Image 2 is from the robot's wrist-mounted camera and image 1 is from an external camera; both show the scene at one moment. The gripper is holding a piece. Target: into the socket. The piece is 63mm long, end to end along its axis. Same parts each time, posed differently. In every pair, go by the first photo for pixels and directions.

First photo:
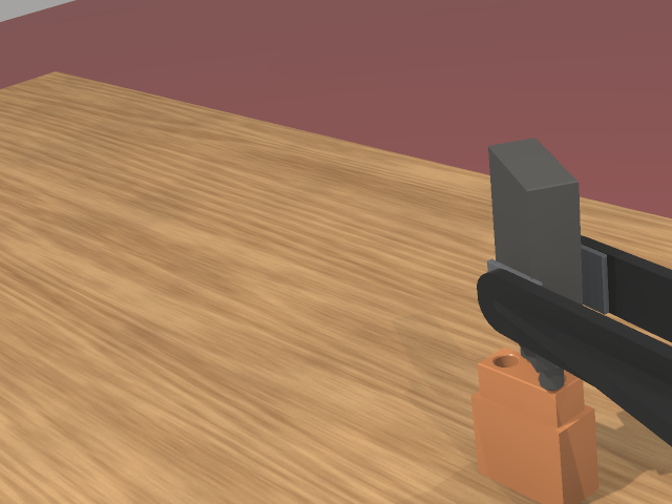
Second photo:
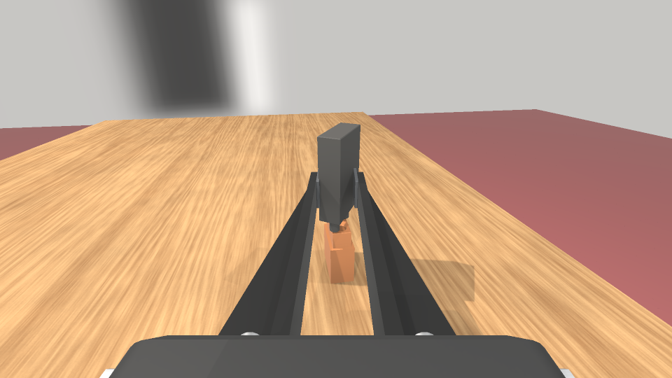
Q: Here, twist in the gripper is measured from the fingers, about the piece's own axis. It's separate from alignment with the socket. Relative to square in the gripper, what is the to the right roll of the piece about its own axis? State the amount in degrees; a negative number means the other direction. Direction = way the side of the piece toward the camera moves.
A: -22.0

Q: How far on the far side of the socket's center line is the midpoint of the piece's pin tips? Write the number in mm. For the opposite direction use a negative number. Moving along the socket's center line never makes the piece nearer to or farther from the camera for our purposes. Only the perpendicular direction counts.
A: -3.4

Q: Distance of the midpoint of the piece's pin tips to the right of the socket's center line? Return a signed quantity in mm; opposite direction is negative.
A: 3.7

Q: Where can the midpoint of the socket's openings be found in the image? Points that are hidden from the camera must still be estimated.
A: (528,369)

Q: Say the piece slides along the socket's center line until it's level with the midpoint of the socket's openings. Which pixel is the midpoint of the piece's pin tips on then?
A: (542,374)

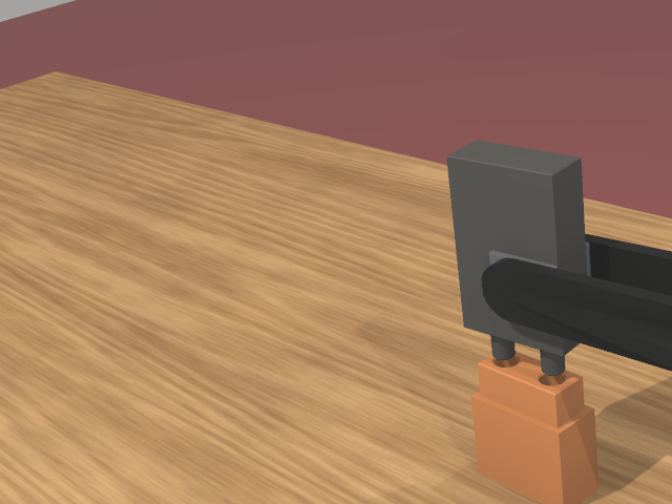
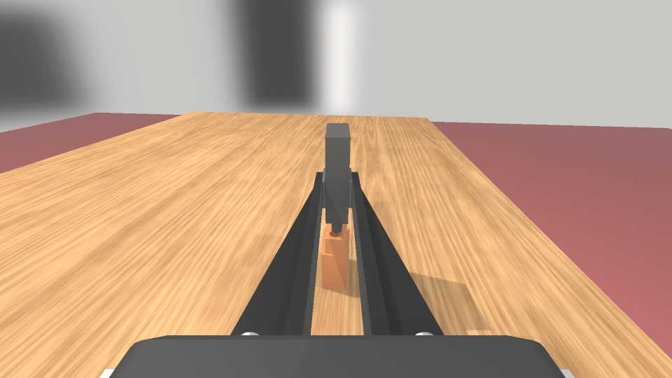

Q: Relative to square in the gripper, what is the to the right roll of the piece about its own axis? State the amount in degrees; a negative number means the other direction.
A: 0.0

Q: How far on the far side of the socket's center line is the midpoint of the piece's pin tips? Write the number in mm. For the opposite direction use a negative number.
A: -0.1

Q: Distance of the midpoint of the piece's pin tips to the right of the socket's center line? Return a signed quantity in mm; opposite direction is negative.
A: 0.0

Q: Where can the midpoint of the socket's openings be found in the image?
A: (528,369)

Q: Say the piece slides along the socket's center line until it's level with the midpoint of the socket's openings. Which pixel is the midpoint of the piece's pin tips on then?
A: (528,369)

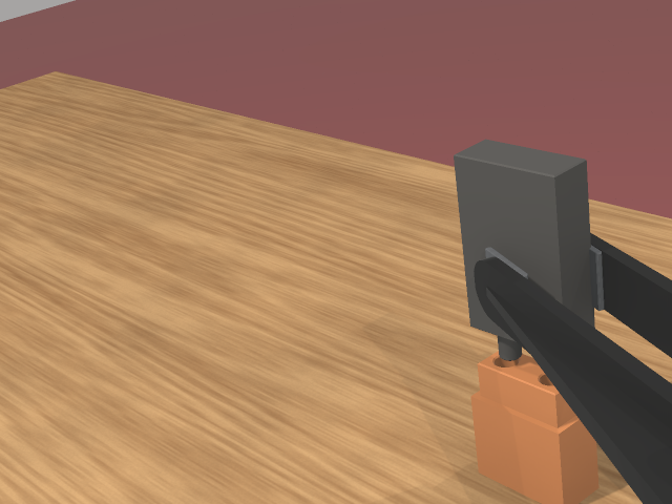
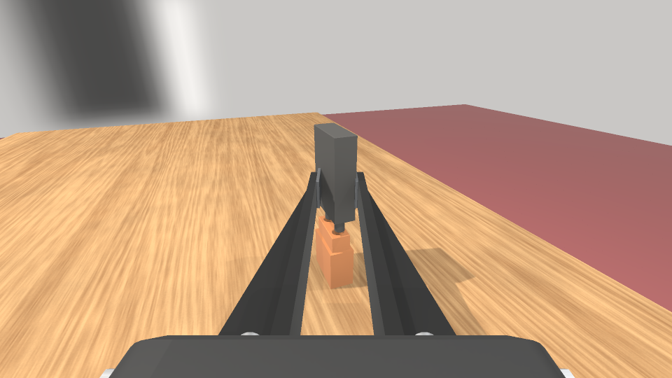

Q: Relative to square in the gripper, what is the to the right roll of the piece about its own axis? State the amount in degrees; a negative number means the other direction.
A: 22.5

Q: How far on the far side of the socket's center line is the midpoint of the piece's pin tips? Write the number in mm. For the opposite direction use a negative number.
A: -1.3

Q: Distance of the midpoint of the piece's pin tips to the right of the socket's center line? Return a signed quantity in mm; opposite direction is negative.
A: 1.6

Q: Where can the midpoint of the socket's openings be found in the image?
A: (528,369)

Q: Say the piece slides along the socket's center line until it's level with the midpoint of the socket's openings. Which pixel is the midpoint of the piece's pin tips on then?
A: (534,371)
